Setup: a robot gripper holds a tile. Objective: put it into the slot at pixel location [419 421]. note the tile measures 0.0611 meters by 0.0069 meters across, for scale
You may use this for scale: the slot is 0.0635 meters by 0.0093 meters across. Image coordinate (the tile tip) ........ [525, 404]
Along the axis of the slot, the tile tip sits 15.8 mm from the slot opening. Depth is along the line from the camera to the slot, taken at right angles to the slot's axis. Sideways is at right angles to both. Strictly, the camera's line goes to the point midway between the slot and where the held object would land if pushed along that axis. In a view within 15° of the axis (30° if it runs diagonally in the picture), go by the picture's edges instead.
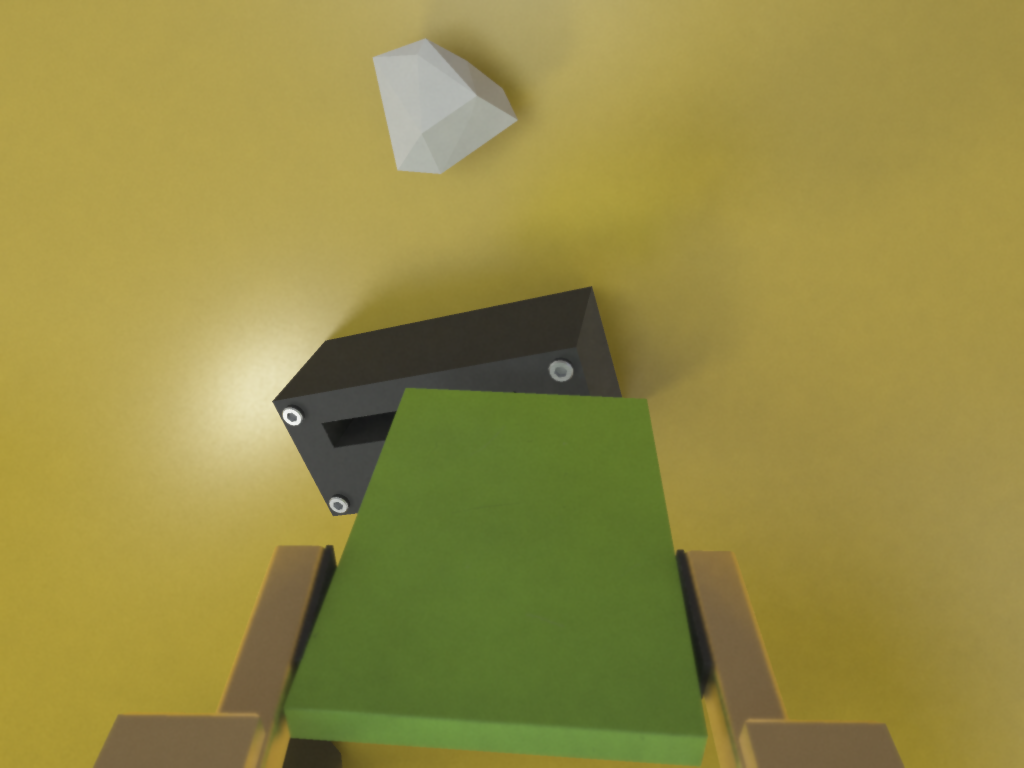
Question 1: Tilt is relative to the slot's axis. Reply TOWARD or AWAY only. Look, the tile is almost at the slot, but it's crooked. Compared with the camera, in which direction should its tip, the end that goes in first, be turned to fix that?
TOWARD
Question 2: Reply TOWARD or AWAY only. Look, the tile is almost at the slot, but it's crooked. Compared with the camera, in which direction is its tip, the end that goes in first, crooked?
AWAY
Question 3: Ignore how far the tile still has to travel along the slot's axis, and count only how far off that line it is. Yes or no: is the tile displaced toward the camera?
Yes
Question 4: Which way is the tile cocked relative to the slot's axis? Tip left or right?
Left
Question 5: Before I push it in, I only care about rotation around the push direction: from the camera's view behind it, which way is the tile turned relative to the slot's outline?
Clockwise
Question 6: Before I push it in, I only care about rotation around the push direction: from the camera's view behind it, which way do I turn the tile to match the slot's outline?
Counterclockwise
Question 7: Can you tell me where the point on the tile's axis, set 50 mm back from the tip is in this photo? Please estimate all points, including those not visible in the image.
[512, 536]
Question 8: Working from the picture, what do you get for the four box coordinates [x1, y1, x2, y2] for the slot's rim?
[321, 391, 525, 447]
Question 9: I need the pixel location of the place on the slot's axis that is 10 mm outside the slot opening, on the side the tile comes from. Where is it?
[409, 441]
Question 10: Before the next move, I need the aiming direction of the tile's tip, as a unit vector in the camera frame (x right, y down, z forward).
[0.07, -0.50, 0.87]
